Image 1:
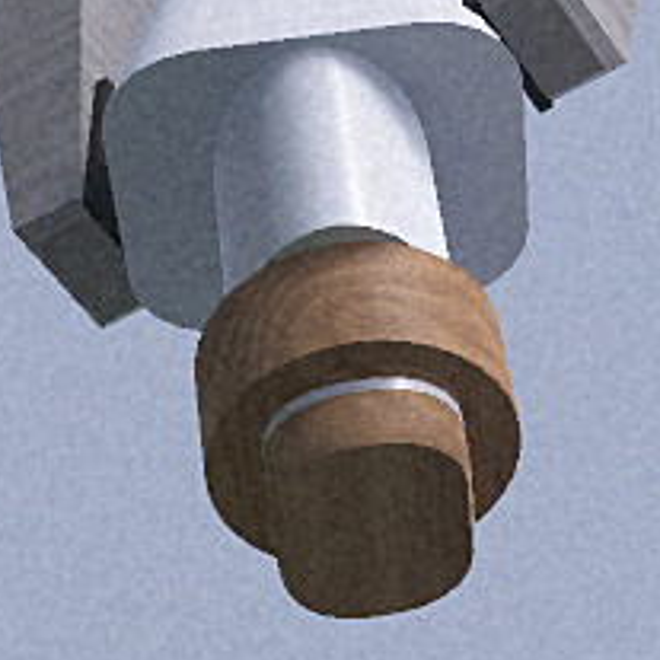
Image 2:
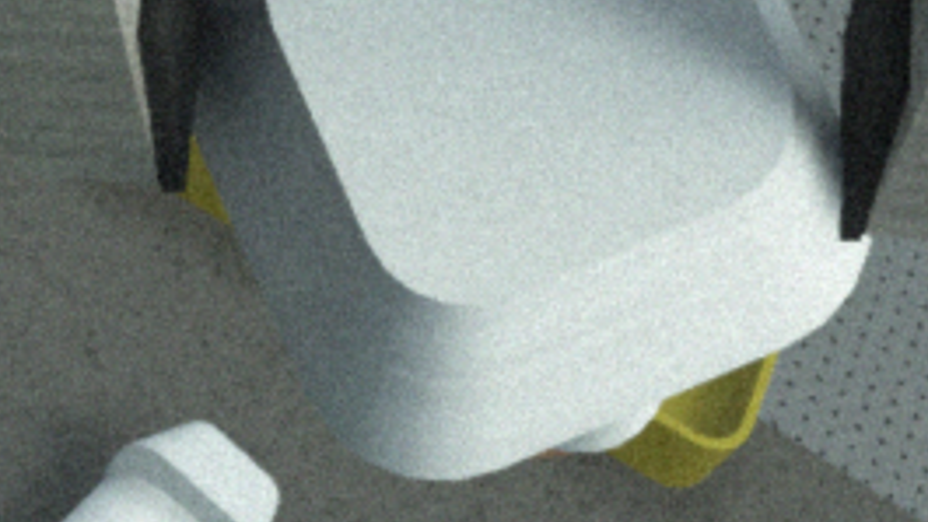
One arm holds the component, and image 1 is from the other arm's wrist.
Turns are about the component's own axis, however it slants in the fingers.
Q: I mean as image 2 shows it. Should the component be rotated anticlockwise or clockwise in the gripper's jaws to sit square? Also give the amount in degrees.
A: clockwise, 28°

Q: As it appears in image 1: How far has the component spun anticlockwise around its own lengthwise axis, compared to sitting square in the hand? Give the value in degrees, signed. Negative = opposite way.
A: -28
